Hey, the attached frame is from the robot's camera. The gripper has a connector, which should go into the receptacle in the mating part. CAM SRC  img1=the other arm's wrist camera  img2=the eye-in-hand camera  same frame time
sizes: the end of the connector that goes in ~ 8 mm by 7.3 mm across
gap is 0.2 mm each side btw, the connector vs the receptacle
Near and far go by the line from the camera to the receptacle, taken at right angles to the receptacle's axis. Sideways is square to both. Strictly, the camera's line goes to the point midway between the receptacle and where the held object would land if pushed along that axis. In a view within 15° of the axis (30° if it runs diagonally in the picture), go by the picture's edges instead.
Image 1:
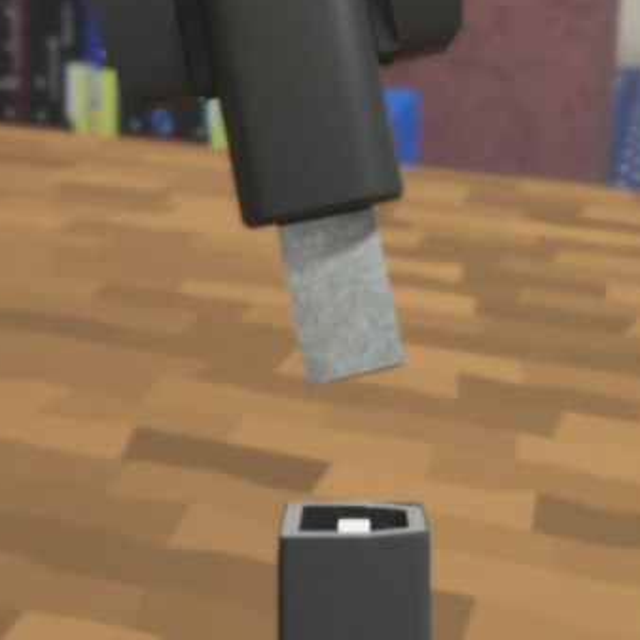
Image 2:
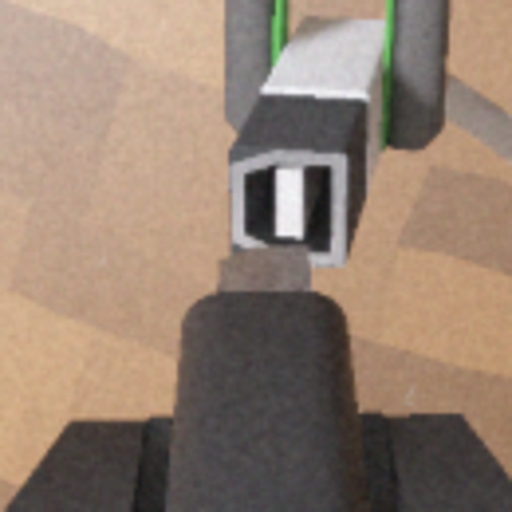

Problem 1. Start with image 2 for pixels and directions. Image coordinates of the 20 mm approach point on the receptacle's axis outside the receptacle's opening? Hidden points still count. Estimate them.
[241, 318]

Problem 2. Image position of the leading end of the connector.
[264, 289]

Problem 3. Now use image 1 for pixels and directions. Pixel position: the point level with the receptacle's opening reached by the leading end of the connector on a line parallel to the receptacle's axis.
[356, 510]

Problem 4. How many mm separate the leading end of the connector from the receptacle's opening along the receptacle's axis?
10.2 mm

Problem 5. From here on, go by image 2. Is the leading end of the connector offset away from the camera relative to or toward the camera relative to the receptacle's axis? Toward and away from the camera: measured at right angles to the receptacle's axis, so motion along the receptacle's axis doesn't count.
away

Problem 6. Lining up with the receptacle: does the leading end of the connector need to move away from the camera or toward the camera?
toward

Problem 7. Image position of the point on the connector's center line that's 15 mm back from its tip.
[265, 385]

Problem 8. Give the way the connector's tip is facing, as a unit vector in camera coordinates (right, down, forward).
[-0.01, -0.41, 0.91]

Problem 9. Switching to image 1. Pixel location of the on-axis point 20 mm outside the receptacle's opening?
[354, 240]

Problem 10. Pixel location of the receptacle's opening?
[354, 518]

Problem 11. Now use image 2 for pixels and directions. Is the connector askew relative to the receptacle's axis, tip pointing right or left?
left

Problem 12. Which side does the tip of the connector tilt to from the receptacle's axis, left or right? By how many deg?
10.5° left

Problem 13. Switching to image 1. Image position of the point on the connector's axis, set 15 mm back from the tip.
[317, 176]

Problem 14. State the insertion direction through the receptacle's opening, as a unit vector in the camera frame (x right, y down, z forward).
[0.00, 0.99, -0.12]

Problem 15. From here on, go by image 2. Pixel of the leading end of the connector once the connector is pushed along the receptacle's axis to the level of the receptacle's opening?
[286, 235]

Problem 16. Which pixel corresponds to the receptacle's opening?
[288, 207]

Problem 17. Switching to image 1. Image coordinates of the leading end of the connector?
[356, 371]

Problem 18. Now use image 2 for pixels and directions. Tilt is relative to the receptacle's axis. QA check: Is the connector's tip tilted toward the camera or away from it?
The tip is tilted 4.5° away from the camera.

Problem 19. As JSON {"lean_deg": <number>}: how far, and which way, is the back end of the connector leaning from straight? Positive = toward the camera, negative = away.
{"lean_deg": 4.5}

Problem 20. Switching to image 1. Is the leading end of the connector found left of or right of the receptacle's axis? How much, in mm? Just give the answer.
0.2 mm right

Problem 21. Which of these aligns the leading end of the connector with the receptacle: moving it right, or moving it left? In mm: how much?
0.2 mm left

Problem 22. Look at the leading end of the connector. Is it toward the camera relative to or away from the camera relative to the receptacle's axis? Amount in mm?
2.7 mm away

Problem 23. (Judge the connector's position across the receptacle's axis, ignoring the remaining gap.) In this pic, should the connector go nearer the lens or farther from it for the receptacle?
Nearer
